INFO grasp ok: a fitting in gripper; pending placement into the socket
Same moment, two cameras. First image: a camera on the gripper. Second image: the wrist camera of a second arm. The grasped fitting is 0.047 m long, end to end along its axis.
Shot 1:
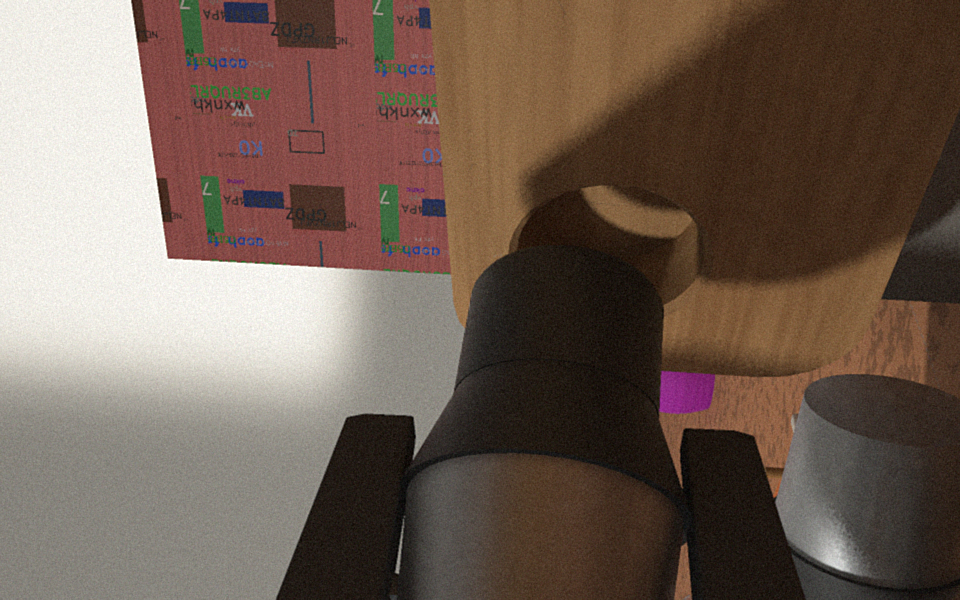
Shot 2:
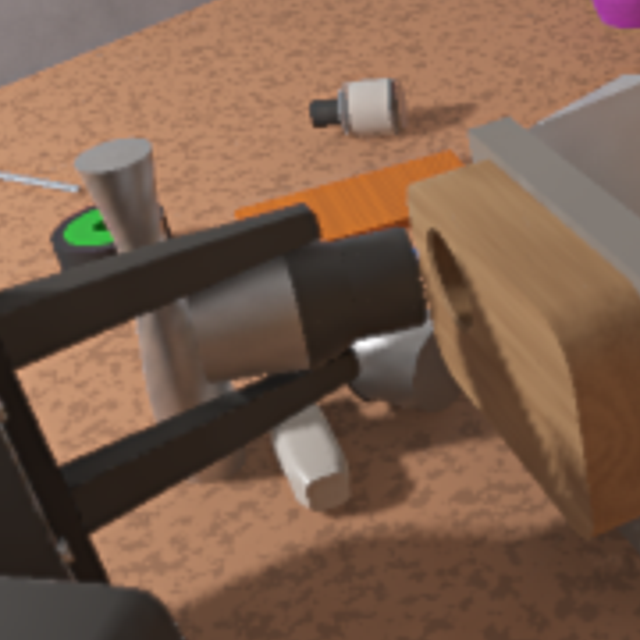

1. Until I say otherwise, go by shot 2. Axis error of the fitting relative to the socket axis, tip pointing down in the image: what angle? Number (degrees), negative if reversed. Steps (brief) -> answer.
Tip at [414, 275]
30 mm back along its center line: [276, 308]
If it were straight, that would be at [281, 322]
The difference has a component of 14.7 px up in the image
At about 4.78 px/mm, that's 14.7 / 4.78 = 3.1 mm
Its back end leans asin(3.1 / 30) = 6° that way, so its tip points down in the image
Answer: 6
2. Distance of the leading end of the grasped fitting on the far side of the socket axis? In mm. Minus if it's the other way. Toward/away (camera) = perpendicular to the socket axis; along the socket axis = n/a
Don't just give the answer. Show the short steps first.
Shot 2: tip at [414, 275], socket at [448, 281]
Shot 1: tip at [567, 301], socket at [609, 261]
Let g be the gap along the axis, d the offset away from shot 2's camera, and s the offset downward in shot 2
s ≈ -3.7 mm
In shot 2 it looks 6.6 mm out along the axis: 0.97 g + 0.25 d = 6.6
In shot 1 it looks -4.7 mm across the axis (right is positive): 0.47 d + 0.88 s = -4.7
Solving: g = 7.6 mm, d = -3.1 mm
Answer: -3.1
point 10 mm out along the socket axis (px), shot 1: [607, 323]
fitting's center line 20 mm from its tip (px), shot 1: [549, 458]
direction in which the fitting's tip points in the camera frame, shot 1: [0.14, -0.82, 0.56]
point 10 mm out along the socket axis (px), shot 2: [406, 296]
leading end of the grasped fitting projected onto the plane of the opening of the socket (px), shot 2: [446, 264]
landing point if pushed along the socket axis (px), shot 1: [570, 254]
